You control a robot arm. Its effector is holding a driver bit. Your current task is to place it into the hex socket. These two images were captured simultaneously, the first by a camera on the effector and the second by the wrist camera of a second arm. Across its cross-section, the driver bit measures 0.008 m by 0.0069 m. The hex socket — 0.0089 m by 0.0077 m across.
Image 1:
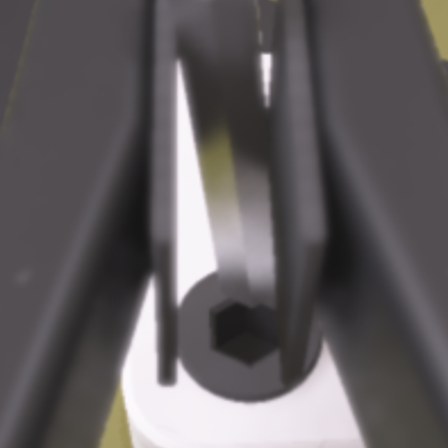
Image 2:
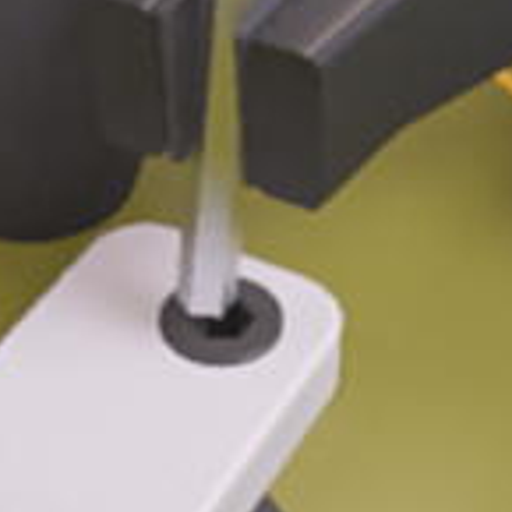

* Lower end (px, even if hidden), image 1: (251, 278)
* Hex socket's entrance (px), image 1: (248, 327)
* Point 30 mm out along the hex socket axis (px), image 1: (249, 180)
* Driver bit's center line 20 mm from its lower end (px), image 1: (238, 186)
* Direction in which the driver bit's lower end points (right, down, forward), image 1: [0.11, 0.61, 0.78]
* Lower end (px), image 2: (205, 298)
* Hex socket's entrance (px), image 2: (221, 315)
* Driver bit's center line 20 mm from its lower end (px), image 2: (216, 185)
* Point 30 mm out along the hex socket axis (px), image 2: (218, 145)
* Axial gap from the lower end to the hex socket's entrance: 5.6 mm
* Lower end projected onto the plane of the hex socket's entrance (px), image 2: (206, 328)
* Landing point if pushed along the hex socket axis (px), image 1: (251, 302)
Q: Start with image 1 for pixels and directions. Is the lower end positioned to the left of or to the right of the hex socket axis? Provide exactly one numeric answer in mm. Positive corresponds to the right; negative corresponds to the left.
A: 0.3
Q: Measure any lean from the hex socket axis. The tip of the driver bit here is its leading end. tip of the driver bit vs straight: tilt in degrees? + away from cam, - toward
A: +3°
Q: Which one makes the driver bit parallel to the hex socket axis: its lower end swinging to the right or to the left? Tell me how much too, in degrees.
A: Left, 4°
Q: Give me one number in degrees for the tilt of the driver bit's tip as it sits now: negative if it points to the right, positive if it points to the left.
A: -4°
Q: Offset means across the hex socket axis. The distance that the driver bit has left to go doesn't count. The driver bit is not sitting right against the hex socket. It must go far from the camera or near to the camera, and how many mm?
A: Near to the camera, by 3.3 mm.
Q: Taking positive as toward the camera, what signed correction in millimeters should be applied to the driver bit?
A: +3.3 mm
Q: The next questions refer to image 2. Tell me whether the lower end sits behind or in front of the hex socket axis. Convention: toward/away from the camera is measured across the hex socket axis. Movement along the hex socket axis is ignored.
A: In front
